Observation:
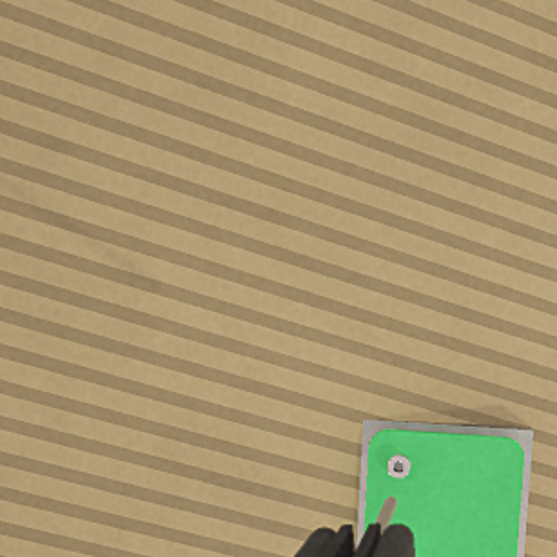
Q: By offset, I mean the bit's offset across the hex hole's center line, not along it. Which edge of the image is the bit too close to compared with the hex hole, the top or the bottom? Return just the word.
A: top
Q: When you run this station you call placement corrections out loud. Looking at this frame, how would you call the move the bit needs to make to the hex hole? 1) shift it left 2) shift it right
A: 1
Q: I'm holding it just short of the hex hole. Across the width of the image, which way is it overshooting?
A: To the right.
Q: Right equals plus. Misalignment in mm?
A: 4 mm
